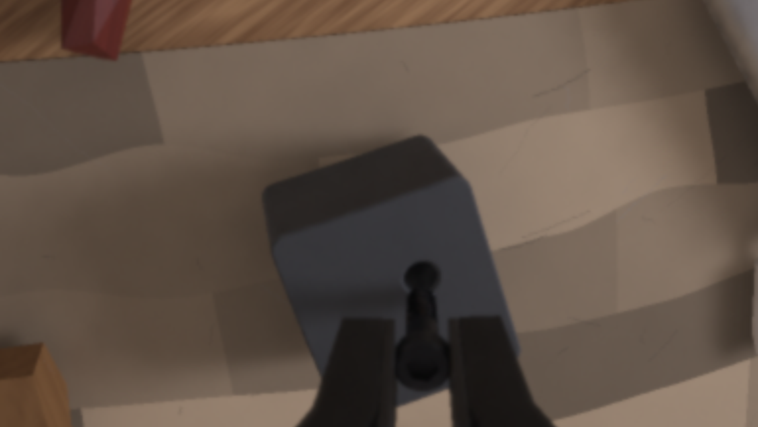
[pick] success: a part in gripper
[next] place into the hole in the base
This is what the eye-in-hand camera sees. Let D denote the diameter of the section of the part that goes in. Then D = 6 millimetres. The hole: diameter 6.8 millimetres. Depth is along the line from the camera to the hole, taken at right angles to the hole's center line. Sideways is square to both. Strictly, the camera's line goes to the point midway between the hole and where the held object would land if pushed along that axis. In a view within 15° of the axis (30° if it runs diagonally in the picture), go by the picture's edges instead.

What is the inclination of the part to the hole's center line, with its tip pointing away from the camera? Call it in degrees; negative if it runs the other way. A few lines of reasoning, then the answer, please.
Tip at (421, 300)
30 mm back along its center line: (422, 358)
If it were straight, that would be at (462, 375)
The difference has a component of 29.8 px closer to the camera
At about 4.92 px/mm, that's 29.8 / 4.92 = 6.1 mm
Its rear end leans asin(6.1 / 30) = 12° that way, so its tip points farther from the camera
So: 12
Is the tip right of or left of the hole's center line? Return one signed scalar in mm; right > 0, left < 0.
-2.0
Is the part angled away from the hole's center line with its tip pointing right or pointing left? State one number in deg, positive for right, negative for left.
8
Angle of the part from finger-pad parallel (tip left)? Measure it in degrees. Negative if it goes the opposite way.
0
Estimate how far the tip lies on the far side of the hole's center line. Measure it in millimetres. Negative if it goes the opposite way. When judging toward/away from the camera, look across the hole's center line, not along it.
3.1
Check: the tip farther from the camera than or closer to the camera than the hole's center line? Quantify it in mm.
farther, 3.1 mm
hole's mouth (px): (421, 278)
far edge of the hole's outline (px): (428, 291)
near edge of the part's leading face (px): (415, 287)
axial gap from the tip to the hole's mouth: 2.3 mm
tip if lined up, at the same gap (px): (423, 283)
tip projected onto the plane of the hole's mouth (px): (418, 295)
